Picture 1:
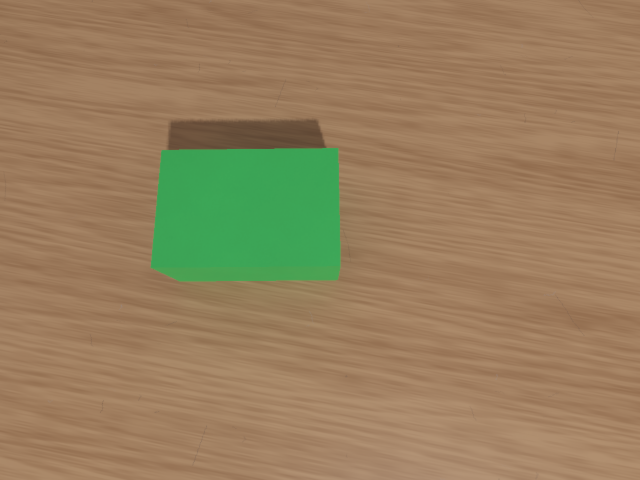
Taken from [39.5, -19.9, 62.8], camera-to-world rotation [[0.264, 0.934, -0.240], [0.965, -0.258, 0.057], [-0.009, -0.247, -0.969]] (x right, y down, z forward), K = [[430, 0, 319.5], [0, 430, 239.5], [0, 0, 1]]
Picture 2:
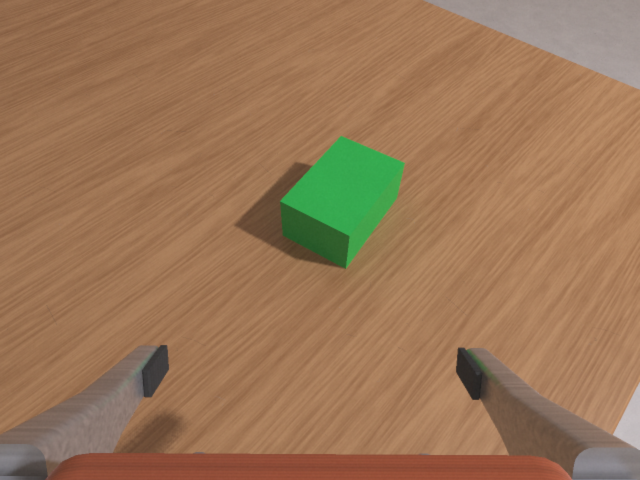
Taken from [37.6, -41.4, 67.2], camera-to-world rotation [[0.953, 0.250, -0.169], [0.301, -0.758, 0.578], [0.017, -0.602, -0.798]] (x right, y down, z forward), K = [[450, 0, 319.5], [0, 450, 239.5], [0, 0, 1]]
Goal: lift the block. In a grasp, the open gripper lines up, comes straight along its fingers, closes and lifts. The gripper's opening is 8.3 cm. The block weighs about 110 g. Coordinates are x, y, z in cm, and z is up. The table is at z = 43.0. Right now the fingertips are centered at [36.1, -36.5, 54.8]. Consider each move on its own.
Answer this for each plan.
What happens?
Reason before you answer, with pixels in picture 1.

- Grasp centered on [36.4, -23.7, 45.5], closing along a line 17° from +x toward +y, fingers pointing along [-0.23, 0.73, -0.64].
Open fingertips: [165, 215] and [266, 390]
Their height above the table: 2.5 cm
Way in: a finger hits the block at [162, 211].
Answer: A finger hits the block on the way in.

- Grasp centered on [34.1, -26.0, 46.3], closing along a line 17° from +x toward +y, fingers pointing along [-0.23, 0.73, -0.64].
Open fingertips: [92, 174] and [188, 347]
Their height above the table: 3.3 cm
Way in: clear.
Between the pads: nothing. They close 0.1 cm short of it.
Answer: The fingers miss it, and close on air.

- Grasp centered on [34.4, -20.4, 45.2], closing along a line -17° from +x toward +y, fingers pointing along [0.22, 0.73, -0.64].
Open fingertips: [275, 333] and [285, 144]
Their height above the table: 2.2 cm
Way in: clear.
The fingers overlap it by 2.5 cm from their tips.
Width at the pads: 4.9 cm
Once gripped, the pads press on it head-on.
Weight: about 110 g
Center of mass: [254, 218]
The pads can hold that.
Answer: It's held firmly, and lifts cleanly.

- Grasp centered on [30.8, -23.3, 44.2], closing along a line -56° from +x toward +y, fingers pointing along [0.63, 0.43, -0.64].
Open fingertips: [137, 248] and [263, 121]
Their height above the table: 1.2 cm
Way in: clear.
The fingers overlap it by 1.8 cm from their tips.
They meet a corner or a slope.
That's too steep for friction to hold.
Answer: It slips out as the fingers close.

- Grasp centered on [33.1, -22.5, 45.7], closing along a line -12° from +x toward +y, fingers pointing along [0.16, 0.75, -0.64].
Open fingertips: [222, 123] and [223, 313]
Their height above the table: 2.7 cm
Way in: clear.
The fingers overlap it by 1.7 cm from their tips.
Width at the pads: 4.9 cm
Once gripped, the pads press on it head-on.
Weight: about 110 g
Center of mass: [254, 218]
The pads can hold that.
Answer: It's held firmly, and lifts cleanly.

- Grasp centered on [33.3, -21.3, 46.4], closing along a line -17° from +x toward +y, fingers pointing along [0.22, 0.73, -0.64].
Open fingertips: [243, 309] and [256, 113]
Their height above the table: 3.4 cm
Way in: clear.
The fingers overlap it by 0.7 cm from their tips.
Width at the pads: 4.9 cm
Once gripped, the pads press on it head-on.
Weight: about 110 g
Center of mass: [254, 218]
The pads can hold that.
Answer: It's held firmly, and lifts cleanly.
